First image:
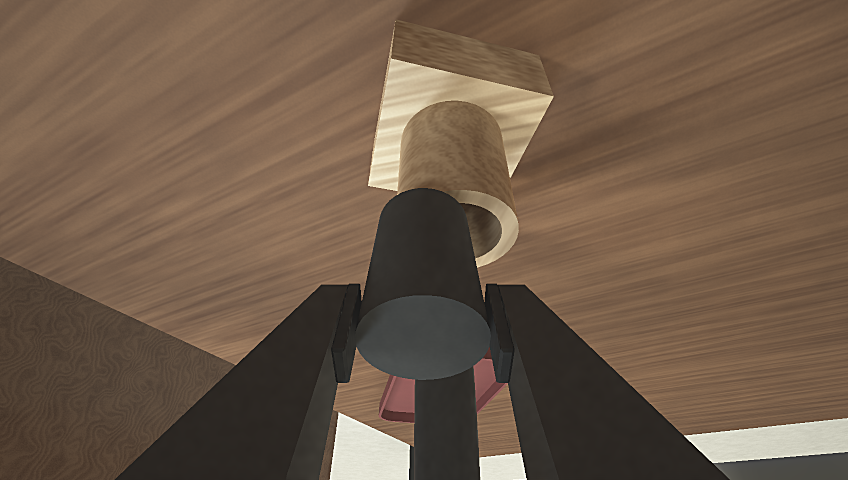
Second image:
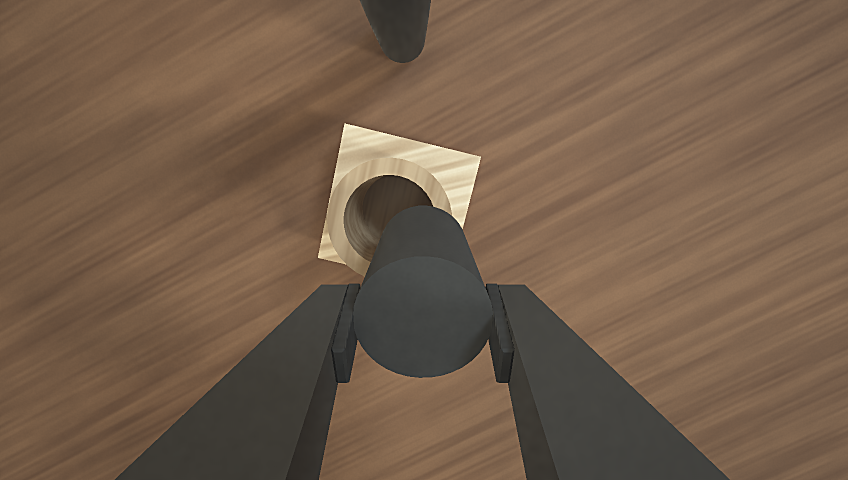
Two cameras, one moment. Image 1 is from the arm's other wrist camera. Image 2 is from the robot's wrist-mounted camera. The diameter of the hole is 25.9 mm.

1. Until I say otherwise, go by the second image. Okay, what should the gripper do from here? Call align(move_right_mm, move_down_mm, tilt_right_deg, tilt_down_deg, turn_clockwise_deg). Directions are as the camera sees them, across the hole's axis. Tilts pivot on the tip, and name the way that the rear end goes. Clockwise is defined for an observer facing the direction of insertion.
align(-9.4, -6.7, 0, -11, 0)
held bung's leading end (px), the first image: [423, 225]
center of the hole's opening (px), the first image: [456, 234]
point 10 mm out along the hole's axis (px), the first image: [457, 263]
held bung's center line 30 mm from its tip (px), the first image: [423, 310]
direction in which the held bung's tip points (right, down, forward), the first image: [0.00, -0.63, 0.78]
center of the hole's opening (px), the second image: [389, 221]
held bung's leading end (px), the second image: [423, 246]
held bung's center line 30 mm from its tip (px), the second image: [423, 300]
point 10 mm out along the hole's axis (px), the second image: [386, 226]
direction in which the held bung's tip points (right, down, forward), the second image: [0.00, -0.36, 0.93]
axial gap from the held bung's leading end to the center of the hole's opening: 0.25 cm
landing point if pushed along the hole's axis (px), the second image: [423, 245]
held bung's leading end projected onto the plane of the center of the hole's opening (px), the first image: [423, 218]
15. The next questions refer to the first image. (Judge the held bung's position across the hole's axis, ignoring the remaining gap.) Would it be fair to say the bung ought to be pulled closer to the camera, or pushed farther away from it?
pushed
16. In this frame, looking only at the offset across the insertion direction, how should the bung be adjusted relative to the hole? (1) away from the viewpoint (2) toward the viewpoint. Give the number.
1
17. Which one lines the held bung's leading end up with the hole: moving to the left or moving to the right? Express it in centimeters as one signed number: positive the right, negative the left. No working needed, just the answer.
0.91
